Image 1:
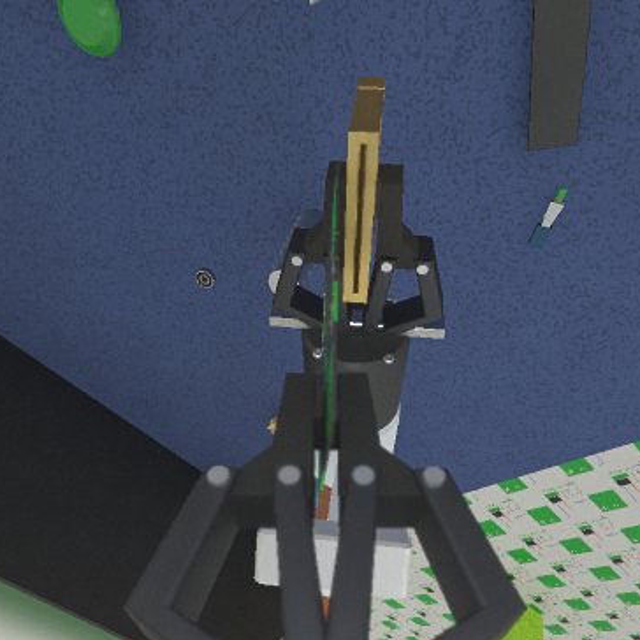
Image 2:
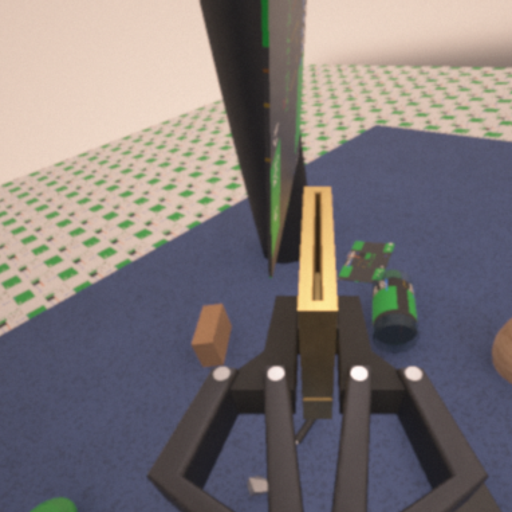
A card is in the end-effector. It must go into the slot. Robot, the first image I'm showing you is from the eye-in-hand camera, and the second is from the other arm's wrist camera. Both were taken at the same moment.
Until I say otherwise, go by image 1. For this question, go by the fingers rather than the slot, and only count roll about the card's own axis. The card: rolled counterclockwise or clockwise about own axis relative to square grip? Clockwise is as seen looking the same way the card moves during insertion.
Clockwise
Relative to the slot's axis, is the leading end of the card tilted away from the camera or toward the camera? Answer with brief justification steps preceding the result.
Leading end at [330, 234]
50 mm back along its center line: [327, 356]
If it were straight, that would be at [311, 334]
The difference has a component of 21.0 px away from the camera
At about 2.65 px/mm, that's 21.0 / 2.65 = 7.9 mm
Its tail end leans asin(7.9 / 50) = 9° that way, so its leading end points toward the camera
Answer: Toward
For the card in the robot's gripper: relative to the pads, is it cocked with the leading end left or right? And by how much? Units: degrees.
Right, 1°
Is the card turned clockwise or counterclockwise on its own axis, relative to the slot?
Clockwise
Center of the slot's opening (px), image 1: [358, 228]
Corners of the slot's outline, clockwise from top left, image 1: [360, 146], [366, 147], [357, 293], [352, 293]
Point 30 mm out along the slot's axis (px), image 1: [351, 281]
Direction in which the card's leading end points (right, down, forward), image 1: [0.02, -0.87, 0.49]
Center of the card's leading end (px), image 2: [286, 205]
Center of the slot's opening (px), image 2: [317, 236]
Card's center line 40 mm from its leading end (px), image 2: [290, 35]
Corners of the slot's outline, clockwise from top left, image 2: [314, 192], [320, 192], [321, 298], [313, 298]
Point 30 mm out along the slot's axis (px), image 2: [317, 124]
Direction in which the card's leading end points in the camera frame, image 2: [-0.09, 0.57, 0.81]
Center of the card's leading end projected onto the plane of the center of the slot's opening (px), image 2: [287, 232]
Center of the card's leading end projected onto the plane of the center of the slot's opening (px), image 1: [333, 221]
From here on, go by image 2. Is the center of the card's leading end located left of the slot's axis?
Yes
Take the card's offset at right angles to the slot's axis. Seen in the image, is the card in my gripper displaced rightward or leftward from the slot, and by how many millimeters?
Leftward, 8.7 mm
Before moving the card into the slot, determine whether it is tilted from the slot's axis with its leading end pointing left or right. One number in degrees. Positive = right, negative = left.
-5
